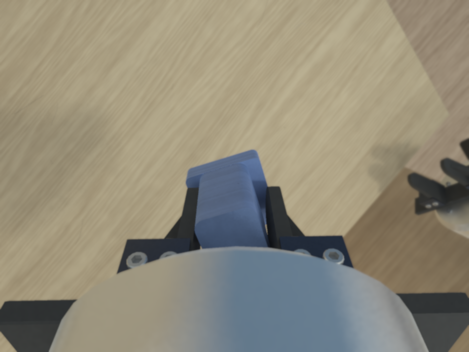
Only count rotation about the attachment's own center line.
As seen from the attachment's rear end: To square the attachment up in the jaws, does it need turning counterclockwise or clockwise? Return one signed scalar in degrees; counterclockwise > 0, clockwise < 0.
-17

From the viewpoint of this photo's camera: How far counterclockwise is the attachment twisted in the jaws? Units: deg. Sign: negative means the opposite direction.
17

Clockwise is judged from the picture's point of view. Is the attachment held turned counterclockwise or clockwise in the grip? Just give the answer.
Counterclockwise

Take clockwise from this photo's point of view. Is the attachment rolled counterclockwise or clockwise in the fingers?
Counterclockwise
